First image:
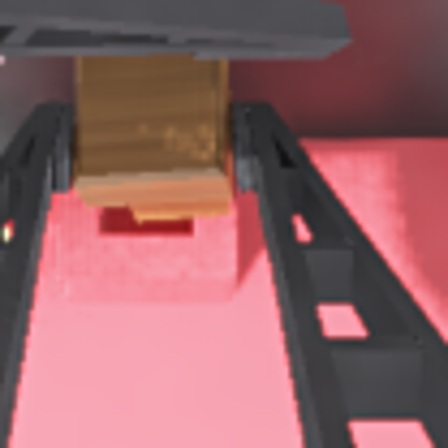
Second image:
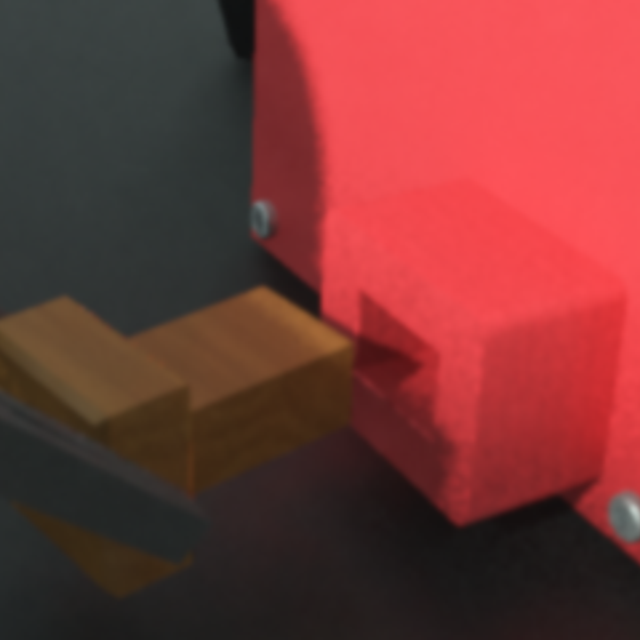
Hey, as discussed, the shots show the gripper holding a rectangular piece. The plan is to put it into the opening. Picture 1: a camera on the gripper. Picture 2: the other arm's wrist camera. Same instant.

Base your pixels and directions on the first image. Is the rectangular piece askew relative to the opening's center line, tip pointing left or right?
Right
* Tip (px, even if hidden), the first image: (184, 190)
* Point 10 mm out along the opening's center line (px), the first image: (144, 185)
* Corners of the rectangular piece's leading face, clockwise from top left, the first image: (142, 167), (225, 162), (227, 213), (142, 218)
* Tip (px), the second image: (311, 352)
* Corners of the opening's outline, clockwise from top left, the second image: (358, 288), (438, 354), (431, 439), (353, 370)
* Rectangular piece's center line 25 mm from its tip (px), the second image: (116, 433)
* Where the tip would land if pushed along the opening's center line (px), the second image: (362, 338)
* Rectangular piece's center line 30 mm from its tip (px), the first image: (150, 117)
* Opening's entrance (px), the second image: (394, 362)
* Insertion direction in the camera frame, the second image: [0.87, -0.22, 0.44]
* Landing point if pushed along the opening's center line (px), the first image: (184, 202)
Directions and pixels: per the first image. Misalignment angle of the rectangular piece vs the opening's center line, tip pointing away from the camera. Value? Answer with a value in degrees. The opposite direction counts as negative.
-2
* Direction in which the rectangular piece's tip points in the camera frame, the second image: [0.79, -0.31, 0.53]
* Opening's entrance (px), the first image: (146, 204)
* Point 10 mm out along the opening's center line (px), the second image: (313, 385)
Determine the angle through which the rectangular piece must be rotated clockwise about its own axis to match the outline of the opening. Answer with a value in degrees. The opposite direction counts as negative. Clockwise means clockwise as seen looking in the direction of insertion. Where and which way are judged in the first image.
0
